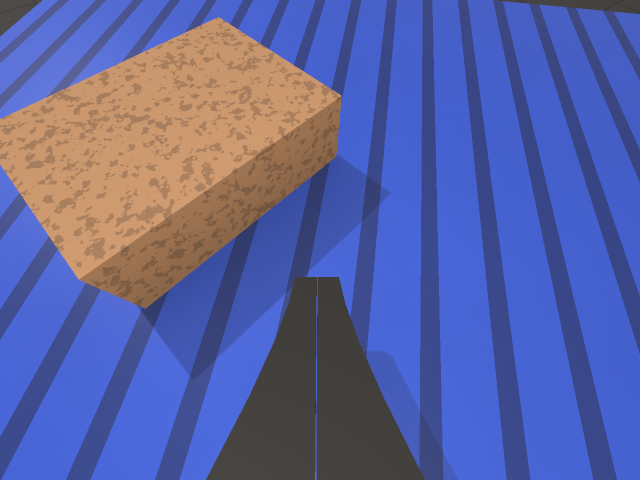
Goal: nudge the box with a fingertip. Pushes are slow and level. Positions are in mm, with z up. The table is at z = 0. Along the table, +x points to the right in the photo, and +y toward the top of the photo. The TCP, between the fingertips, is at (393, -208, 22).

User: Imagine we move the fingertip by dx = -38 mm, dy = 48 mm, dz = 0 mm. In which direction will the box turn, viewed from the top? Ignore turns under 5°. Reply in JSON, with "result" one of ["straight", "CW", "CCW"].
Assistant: {"result": "straight"}
